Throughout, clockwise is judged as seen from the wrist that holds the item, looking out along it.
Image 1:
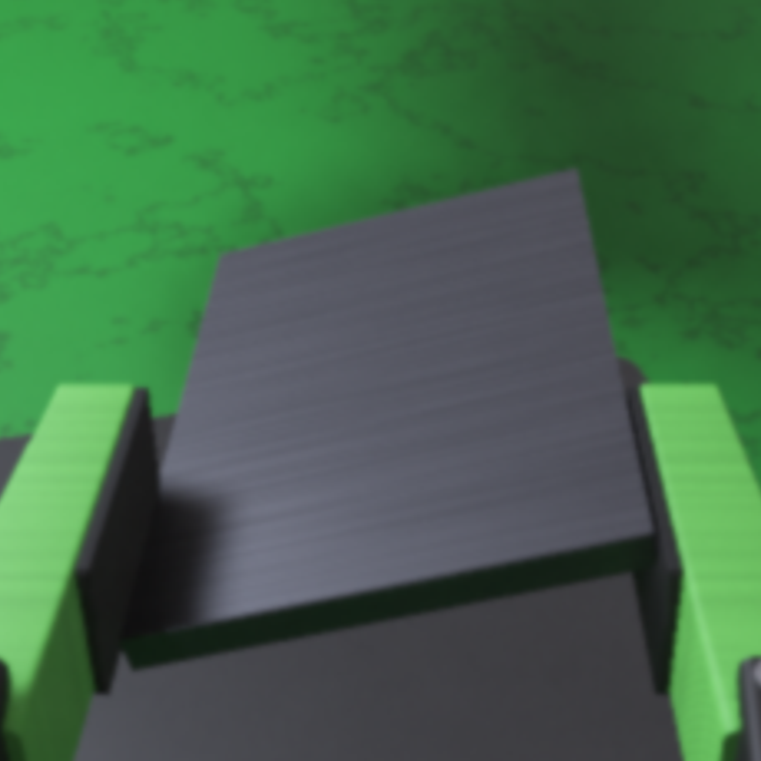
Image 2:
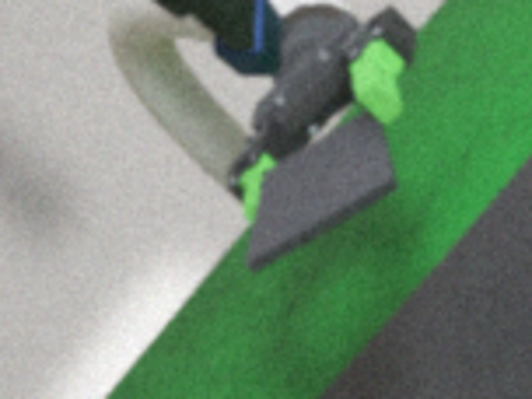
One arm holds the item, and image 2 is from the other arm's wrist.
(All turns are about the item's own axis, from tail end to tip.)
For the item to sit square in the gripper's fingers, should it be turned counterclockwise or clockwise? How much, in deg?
clockwise, 15 deg

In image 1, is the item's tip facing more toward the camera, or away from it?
away
